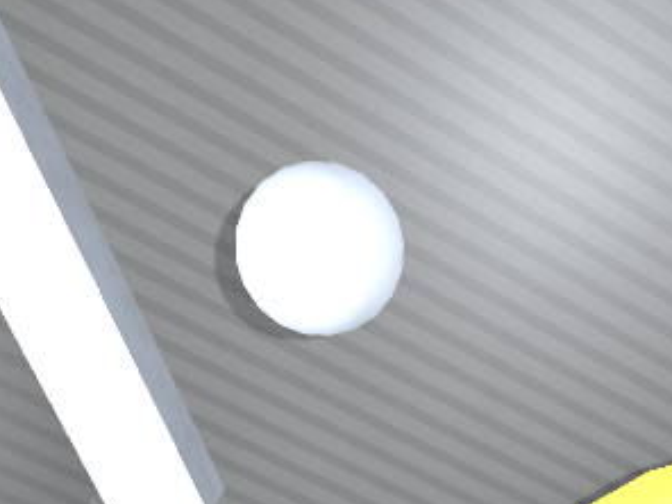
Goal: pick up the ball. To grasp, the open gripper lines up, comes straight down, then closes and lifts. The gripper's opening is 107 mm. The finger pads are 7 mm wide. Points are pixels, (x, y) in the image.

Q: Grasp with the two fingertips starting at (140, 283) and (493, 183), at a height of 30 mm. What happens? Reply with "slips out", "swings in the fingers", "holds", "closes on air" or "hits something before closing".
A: holds
